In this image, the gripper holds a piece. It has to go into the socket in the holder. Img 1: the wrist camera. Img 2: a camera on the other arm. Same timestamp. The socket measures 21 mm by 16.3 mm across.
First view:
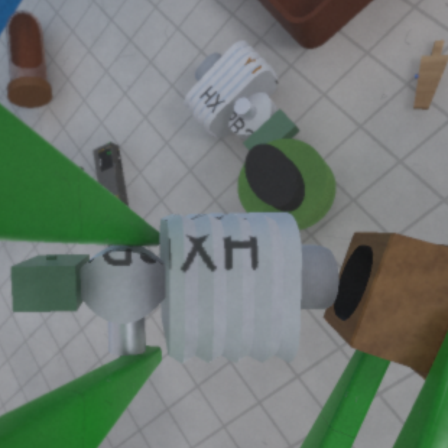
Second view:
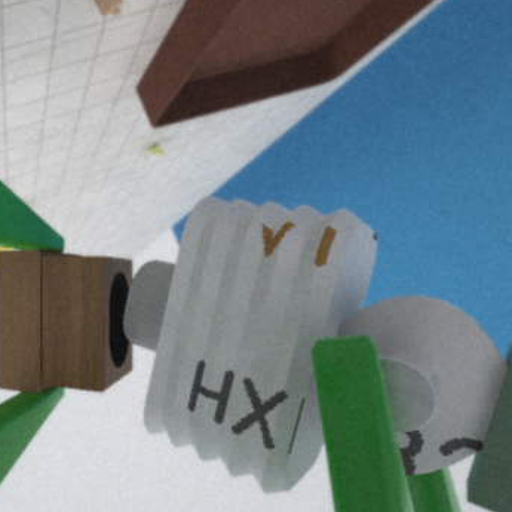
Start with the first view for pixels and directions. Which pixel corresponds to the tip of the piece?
(321, 276)

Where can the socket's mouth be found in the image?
(351, 281)

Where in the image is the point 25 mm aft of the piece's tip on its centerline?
(208, 277)

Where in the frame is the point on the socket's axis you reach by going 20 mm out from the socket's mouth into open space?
(258, 253)

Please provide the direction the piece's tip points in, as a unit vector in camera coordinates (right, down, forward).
[1.00, -0.02, -0.03]

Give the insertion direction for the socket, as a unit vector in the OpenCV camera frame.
[0.93, 0.30, -0.21]

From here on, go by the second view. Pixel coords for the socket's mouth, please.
(120, 319)

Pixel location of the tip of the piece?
(143, 301)

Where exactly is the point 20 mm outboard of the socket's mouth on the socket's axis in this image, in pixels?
(218, 323)

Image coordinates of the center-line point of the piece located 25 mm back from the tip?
(267, 338)

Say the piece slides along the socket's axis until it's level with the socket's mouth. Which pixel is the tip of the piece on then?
(119, 301)

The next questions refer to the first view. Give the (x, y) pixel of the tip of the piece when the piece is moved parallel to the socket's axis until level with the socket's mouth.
(345, 283)

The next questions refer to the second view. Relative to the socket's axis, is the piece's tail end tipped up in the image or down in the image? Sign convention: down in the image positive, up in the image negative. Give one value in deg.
13.6

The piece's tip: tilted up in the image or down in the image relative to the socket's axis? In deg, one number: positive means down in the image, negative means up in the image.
-13.6

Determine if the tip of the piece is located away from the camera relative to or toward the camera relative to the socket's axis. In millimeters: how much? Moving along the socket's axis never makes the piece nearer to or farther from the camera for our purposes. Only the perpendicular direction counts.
1.2 mm toward

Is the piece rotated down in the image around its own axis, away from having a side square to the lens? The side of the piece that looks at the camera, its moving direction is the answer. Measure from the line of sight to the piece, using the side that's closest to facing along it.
yes

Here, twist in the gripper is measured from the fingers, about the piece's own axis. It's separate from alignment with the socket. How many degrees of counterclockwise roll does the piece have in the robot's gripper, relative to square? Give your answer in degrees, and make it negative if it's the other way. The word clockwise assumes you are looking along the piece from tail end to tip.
-5.9

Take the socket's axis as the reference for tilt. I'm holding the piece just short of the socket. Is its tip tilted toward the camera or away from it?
Away from the camera.

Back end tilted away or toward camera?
toward

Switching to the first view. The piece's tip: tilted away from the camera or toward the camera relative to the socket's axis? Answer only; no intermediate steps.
away

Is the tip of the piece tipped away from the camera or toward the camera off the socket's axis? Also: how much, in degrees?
12.1° away

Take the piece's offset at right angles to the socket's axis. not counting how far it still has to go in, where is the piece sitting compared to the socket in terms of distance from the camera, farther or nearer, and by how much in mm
farther, 4.1 mm
